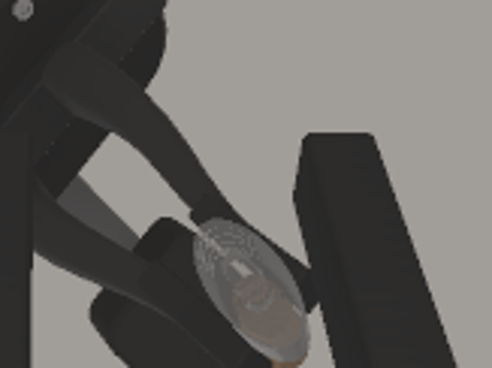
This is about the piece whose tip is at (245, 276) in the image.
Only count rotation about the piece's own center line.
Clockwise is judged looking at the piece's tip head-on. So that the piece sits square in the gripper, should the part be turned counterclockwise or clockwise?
counterclockwise

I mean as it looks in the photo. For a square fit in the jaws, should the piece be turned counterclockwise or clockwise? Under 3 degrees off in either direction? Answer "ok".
counterclockwise
